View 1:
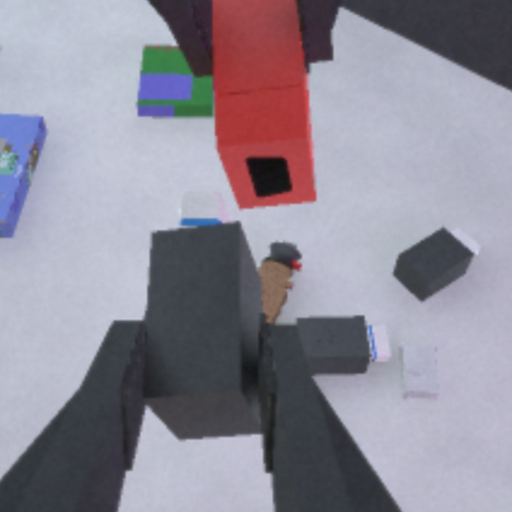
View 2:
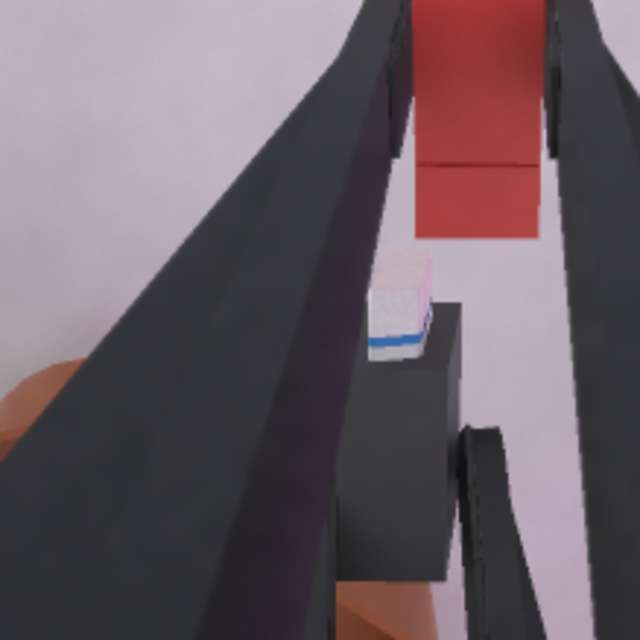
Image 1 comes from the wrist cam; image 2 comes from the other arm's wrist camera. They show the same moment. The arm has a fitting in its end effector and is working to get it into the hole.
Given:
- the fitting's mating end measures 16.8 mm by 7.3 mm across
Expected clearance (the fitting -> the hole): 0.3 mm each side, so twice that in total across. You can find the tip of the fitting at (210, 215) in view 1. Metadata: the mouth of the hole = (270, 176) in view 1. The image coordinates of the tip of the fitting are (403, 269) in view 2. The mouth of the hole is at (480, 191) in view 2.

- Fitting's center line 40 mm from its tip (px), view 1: (207, 416)
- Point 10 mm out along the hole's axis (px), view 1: (272, 223)
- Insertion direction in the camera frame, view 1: [-0.04, -0.95, 0.29]
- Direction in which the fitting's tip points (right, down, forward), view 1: [-0.01, -0.88, 0.47]
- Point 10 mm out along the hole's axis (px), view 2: (479, 249)
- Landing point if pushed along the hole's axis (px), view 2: (402, 210)
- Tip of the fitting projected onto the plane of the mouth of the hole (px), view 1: (209, 169)
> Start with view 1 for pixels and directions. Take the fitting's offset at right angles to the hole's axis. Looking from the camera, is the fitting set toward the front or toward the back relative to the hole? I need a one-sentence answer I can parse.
It is set toward the front.
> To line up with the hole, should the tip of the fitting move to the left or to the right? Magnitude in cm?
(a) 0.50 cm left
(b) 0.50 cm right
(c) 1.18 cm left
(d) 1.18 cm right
d
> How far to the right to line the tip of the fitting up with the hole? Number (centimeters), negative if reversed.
+1.18
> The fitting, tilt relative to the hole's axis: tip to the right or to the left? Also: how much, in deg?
Right, 1°
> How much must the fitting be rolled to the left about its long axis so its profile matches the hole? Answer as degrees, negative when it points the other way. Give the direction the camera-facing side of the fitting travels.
-2
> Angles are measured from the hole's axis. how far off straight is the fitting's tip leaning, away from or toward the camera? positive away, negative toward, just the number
+11°
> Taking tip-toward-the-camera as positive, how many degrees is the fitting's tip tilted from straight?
-11 degrees
